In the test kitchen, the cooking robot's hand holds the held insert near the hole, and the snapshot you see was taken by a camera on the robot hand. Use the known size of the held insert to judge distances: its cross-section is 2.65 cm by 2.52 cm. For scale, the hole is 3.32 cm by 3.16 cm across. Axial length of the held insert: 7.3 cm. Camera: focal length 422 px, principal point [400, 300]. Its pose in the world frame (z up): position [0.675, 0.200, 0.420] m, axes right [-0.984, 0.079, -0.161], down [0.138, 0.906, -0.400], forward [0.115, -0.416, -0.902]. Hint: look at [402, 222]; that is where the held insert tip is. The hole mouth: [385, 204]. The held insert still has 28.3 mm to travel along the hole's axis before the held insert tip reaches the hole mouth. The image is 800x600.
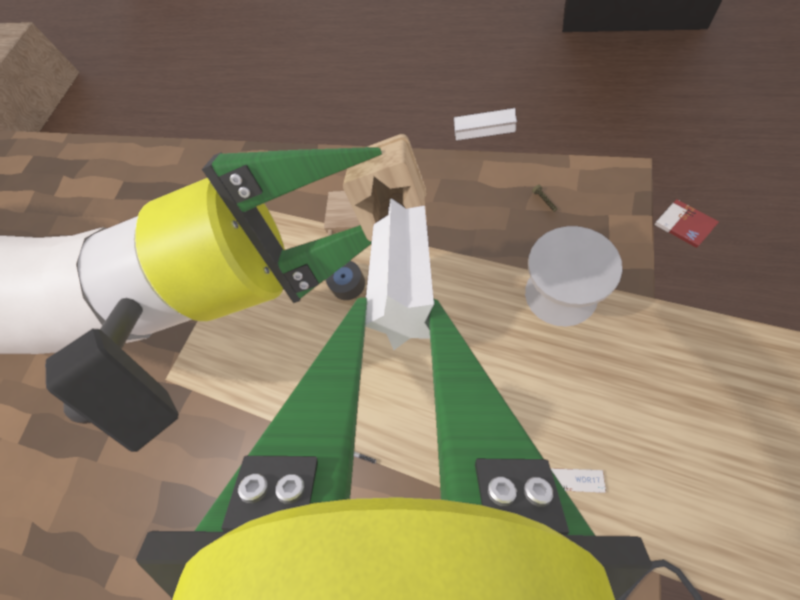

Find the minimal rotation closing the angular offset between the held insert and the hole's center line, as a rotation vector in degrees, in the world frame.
[0, 0, 0]
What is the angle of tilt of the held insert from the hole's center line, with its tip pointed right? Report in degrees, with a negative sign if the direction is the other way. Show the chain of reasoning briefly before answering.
Tip at [402, 222]
50 mm back along its center line: [402, 284]
If it were straight, that would be at [402, 284]
The difference has a component of 0.0 px right
At about 2.51 px/mm, that's 0.0 / 2.51 = 0.0 mm
Its back end leans asin(0.0 / 50) = 0° that way
Answer: 0
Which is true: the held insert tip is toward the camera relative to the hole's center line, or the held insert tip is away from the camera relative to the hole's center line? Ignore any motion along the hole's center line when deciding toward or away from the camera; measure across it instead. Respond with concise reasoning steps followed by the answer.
Tip at [402, 222], hole at [385, 204]
Gap along the axis ≈ 28.3 mm
Pushed straight in, it lands at [402, 197]
Its miss has a component of 7.5 px toward the camera
Scale that way ≈ 1.7 px/mm
Offset = 7.5 / 1.7 = 4.4 mm
Answer: toward
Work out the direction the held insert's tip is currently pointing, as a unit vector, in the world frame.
[0.00, -0.89, -0.45]
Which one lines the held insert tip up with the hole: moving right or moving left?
left
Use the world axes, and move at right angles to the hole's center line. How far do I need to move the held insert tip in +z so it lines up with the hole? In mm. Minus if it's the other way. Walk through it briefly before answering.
Move right ≈ -8.7 mm, along [-0.98, 0.10, -0.19]
Move away from the camera ≈ 4.4 mm, along [0.22, 0.44, -0.87]
z: -8.7 × -0.19 + 4.4 × -0.87 = -2.2 mm
Answer: -2.2
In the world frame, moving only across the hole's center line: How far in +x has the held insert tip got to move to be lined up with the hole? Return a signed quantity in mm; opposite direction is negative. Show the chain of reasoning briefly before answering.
Move right ≈ -8.7 mm, along [-0.98, 0.10, -0.19]
Move away from the camera ≈ 4.4 mm, along [0.22, 0.44, -0.87]
x: -8.7 × -0.98 + 4.4 × 0.22 = 9.5 mm
Answer: +9.5
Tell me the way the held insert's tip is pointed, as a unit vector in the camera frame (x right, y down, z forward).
[0.00, -0.63, 0.78]
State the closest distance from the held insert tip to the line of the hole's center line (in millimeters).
9.8 mm
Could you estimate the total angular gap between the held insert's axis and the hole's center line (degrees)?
0 deg
